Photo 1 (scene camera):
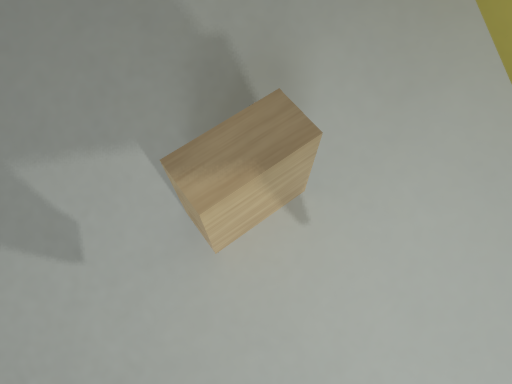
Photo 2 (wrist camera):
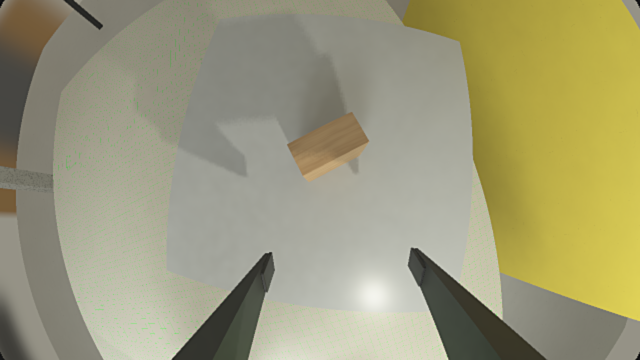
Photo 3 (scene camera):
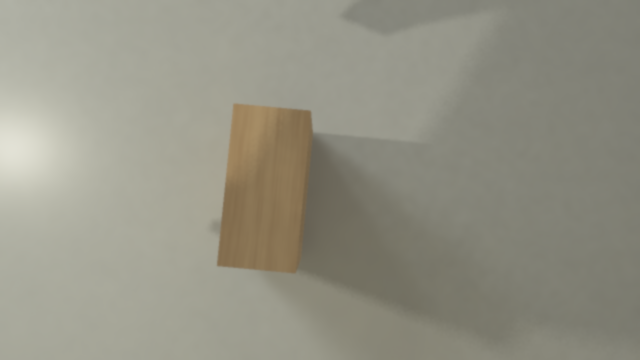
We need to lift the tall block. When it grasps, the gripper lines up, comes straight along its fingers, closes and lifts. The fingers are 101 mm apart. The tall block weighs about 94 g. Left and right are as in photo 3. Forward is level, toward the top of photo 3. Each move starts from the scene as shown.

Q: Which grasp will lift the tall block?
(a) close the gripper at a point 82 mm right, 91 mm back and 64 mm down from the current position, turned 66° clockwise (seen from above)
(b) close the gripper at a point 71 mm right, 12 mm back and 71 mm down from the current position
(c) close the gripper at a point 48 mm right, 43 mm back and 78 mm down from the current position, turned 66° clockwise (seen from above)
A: (a)

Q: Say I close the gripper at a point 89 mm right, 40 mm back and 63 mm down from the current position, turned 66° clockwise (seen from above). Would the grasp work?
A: Yes.

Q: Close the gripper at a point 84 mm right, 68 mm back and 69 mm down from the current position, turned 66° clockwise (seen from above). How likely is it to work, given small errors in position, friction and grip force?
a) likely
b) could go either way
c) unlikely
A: a

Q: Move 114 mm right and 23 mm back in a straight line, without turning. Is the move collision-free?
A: Yes.

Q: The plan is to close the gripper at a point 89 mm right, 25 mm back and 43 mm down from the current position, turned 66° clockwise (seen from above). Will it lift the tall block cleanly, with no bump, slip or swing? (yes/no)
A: yes

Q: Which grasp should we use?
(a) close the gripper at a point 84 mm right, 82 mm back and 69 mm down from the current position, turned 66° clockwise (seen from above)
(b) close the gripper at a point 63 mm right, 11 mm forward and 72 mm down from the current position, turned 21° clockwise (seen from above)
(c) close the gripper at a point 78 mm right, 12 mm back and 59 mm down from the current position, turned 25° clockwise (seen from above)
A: (a)

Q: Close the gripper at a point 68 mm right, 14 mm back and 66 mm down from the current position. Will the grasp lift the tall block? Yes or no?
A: No

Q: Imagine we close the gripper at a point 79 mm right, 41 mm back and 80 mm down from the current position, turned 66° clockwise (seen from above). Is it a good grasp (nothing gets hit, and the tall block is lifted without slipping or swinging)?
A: Yes.

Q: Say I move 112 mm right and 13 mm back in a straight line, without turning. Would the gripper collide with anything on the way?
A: No
